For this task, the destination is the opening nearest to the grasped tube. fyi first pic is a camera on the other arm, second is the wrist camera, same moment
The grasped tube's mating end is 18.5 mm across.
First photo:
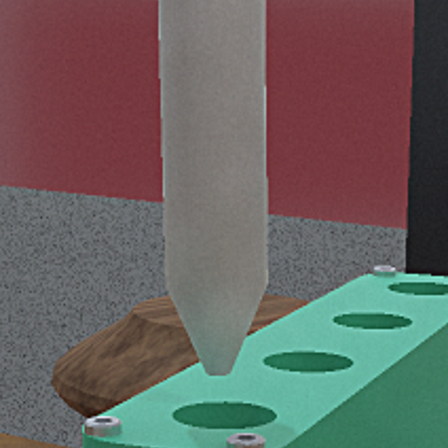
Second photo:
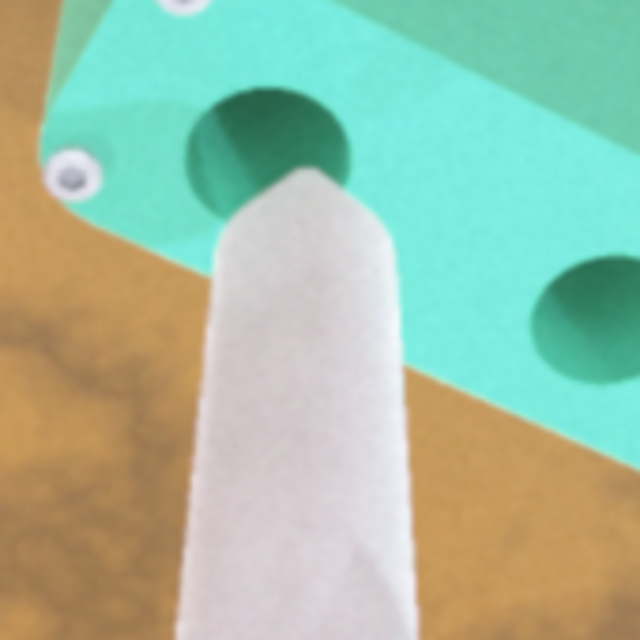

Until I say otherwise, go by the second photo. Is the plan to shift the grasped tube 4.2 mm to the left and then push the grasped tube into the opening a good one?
Not yet. Swing the grasped tube's rear end 2 deg to the right and 2 deg away from the viewer, pivoting on its leading end. Then make that move, and slide it straight in.
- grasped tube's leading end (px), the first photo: (218, 372)
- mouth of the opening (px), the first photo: (224, 415)
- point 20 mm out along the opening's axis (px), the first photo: (226, 306)
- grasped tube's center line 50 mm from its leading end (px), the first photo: (213, 98)
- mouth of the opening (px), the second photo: (268, 160)
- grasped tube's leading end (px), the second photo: (306, 187)
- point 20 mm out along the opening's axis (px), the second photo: (271, 258)
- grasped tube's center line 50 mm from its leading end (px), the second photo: (300, 467)
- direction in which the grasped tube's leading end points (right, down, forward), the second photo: [0.01, -0.47, 0.88]
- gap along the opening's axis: 6.9 mm
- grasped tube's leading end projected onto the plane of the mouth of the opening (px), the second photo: (304, 155)
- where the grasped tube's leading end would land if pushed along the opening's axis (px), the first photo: (218, 409)
